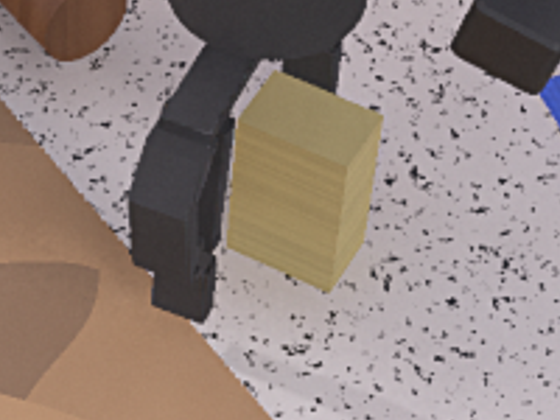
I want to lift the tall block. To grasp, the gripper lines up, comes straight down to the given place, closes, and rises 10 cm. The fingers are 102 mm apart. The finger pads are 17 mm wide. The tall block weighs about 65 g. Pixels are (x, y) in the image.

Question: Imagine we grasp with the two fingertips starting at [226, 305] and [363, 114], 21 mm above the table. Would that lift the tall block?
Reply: Yes
